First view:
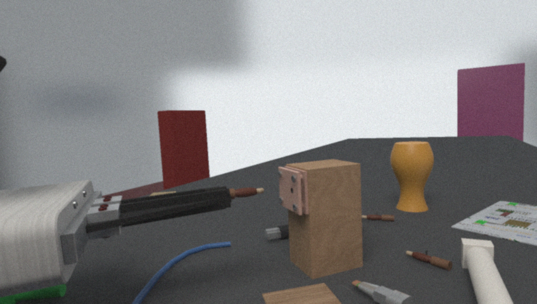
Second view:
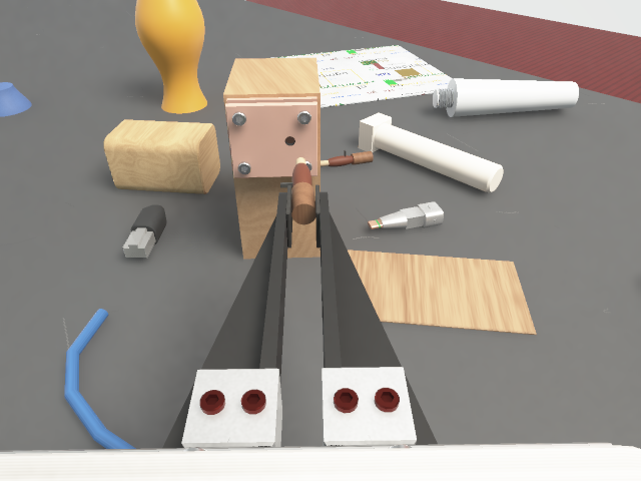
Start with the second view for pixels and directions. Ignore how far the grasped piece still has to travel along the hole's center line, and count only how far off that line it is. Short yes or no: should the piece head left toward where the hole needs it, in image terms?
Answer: Yes
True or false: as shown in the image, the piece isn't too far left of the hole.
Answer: True
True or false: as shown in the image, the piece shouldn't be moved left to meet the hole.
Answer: False
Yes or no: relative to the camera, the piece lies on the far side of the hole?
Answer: No
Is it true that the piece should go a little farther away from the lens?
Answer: Yes
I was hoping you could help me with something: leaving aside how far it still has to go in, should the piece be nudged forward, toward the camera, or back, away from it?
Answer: back
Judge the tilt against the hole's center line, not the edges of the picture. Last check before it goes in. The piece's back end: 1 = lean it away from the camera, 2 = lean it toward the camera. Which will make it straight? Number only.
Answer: 1
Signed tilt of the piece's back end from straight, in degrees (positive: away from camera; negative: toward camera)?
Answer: -2°
